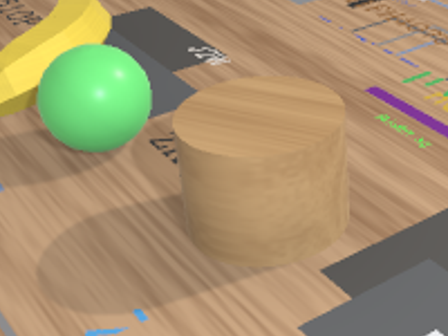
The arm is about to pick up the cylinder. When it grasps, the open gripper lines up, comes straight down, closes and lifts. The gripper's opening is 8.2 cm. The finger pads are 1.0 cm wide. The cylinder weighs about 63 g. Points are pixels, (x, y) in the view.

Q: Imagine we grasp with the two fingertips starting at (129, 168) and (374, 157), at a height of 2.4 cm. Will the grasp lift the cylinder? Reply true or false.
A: true
